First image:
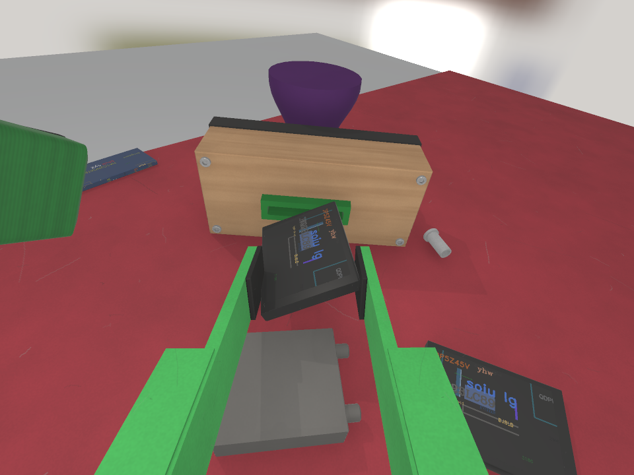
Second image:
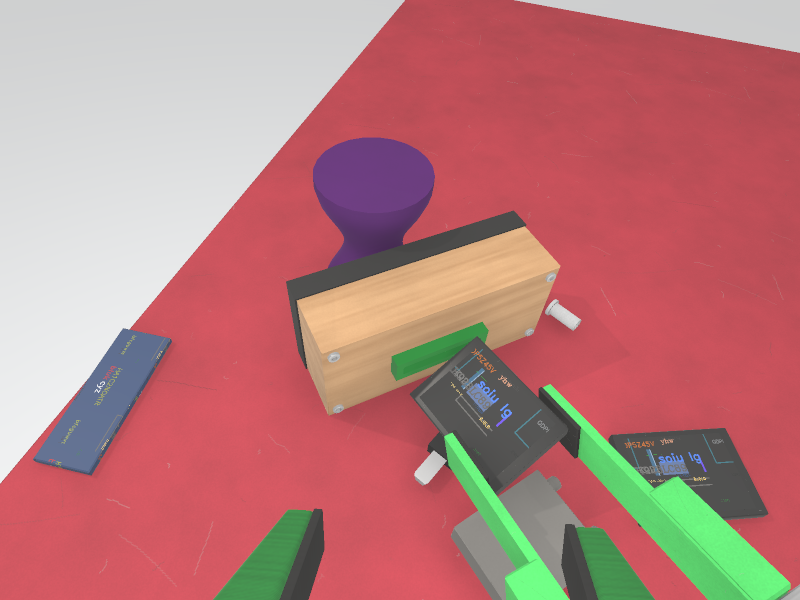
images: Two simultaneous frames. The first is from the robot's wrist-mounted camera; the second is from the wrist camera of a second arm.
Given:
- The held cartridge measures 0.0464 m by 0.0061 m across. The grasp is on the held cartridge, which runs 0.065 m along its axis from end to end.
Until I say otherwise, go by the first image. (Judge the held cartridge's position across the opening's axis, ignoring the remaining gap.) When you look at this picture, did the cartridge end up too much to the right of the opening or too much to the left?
left
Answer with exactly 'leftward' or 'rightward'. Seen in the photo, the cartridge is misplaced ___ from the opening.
leftward
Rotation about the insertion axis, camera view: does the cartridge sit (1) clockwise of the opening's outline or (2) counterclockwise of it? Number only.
2
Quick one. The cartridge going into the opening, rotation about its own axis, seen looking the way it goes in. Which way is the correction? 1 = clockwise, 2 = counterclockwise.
1
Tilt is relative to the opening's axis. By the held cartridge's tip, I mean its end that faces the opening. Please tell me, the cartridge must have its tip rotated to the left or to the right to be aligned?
To the right.
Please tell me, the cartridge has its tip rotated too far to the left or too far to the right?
Too far to the left.
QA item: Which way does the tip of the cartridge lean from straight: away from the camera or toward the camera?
The tip leans 5° away from the camera.
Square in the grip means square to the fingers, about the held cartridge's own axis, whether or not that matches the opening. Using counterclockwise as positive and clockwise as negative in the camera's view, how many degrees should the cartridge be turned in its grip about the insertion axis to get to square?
-19°
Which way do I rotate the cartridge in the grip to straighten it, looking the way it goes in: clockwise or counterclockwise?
clockwise
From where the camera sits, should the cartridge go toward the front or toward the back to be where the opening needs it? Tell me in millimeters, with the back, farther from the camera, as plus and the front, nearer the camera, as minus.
+2 mm
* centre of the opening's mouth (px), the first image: (305, 213)
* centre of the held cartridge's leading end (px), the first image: (299, 218)
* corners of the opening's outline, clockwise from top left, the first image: (267, 206), (343, 211), (342, 220), (267, 214)
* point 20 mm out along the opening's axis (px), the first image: (304, 234)
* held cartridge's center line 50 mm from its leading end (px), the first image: (308, 277)
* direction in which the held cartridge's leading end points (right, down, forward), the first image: [-0.14, -0.61, 0.78]
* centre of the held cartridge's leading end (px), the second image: (444, 366)
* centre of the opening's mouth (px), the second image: (442, 355)
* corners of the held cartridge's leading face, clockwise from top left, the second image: (409, 394), (477, 335), (479, 340), (412, 397)
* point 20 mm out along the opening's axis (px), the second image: (461, 385)
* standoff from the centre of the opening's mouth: 8 mm
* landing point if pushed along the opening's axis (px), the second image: (437, 355)
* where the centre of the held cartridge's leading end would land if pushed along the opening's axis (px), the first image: (300, 210)
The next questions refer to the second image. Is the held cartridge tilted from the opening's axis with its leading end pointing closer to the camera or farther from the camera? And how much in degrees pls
farther, 1°
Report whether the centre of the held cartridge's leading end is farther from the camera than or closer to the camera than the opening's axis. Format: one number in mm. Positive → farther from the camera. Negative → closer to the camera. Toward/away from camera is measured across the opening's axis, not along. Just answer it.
-3
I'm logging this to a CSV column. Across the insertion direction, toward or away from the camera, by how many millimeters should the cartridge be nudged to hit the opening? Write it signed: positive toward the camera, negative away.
-3
